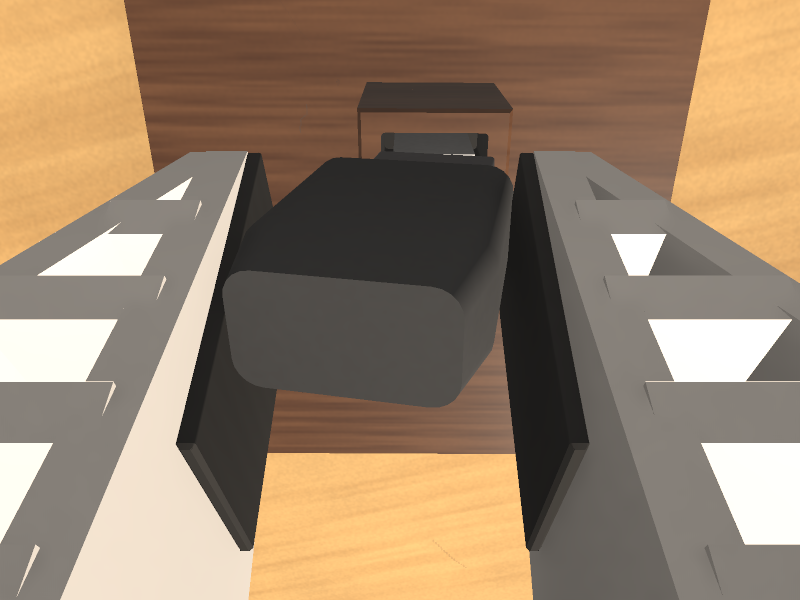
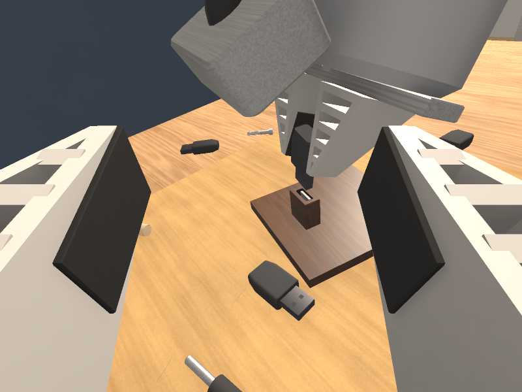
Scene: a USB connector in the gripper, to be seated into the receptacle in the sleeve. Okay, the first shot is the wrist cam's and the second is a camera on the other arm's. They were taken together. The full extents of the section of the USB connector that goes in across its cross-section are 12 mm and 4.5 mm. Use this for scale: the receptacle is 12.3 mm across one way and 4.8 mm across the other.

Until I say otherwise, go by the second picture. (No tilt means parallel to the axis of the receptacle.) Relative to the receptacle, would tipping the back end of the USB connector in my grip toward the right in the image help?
No

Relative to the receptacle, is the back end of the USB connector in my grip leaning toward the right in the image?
Yes
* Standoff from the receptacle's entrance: 0.86 cm
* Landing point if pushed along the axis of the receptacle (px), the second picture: (304, 194)
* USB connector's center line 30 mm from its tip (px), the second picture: (307, 140)
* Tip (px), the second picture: (303, 182)

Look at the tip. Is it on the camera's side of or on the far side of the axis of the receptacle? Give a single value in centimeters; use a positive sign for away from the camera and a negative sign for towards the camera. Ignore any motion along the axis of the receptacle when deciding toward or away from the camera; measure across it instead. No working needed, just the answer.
-0.01
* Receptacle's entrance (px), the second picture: (304, 194)
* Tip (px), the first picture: (435, 174)
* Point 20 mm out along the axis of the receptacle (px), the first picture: (442, 211)
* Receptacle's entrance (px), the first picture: (434, 153)
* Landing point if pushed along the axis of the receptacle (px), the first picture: (433, 153)
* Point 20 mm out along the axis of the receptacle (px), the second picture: (302, 165)

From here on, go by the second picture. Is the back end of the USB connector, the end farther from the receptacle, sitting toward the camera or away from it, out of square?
Toward the camera

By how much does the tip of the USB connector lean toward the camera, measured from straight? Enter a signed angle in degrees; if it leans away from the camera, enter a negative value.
-9.8°
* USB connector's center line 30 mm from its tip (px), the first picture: (360, 307)
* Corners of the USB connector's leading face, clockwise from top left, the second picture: (294, 177), (301, 175), (312, 188), (305, 190)
